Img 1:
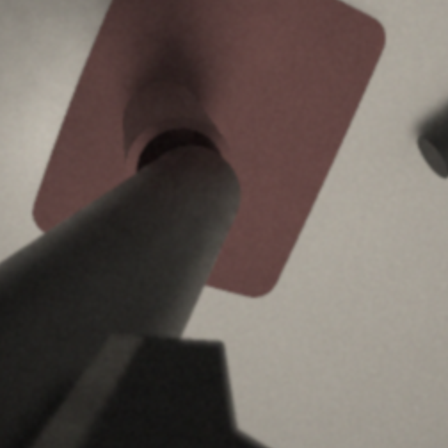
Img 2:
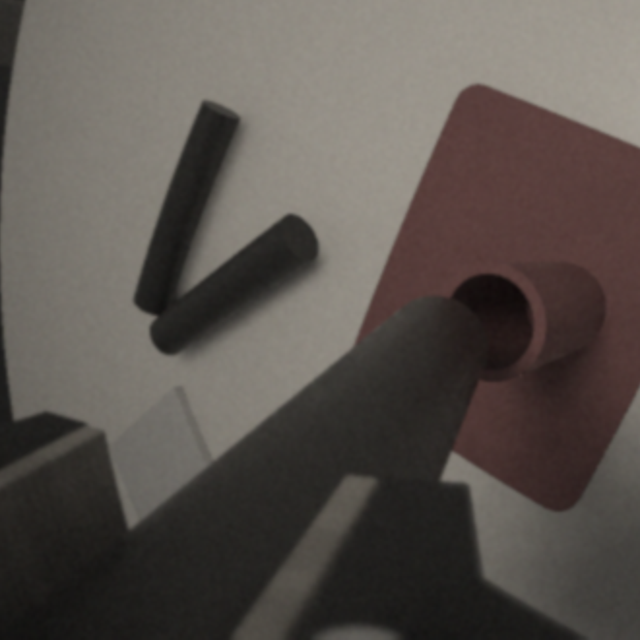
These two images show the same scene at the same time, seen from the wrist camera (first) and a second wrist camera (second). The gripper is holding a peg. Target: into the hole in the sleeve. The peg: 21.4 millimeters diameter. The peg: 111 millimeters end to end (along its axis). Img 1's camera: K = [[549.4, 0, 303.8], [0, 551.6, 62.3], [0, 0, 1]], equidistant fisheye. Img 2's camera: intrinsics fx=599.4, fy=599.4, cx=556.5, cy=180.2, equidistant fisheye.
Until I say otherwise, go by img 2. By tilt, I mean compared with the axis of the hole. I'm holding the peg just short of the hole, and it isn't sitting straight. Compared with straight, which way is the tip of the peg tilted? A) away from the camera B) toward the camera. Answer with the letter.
A
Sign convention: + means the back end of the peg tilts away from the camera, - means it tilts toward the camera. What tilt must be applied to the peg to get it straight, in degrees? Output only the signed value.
+16.6
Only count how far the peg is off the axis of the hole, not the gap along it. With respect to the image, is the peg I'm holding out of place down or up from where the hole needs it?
down
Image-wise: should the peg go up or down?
Up
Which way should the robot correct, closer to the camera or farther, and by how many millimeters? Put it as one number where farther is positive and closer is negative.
-1.0 mm
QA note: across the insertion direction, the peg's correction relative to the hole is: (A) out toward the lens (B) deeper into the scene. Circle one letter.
A
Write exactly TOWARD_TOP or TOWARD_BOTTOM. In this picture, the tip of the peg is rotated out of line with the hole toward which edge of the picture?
TOWARD_TOP
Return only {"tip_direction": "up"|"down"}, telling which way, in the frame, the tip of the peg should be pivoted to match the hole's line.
{"tip_direction": "down"}
